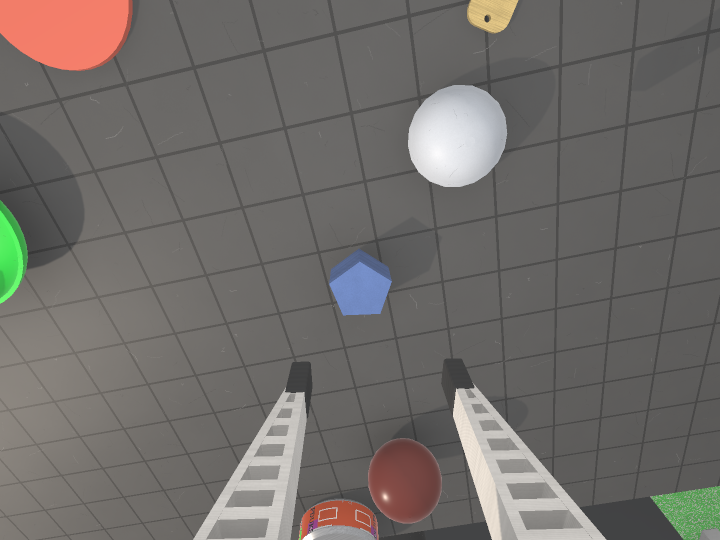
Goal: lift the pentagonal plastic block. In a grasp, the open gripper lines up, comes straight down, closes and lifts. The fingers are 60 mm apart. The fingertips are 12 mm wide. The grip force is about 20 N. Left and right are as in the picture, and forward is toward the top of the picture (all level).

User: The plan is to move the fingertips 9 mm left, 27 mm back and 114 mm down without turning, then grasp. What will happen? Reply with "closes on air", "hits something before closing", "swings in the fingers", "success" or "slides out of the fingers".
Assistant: success
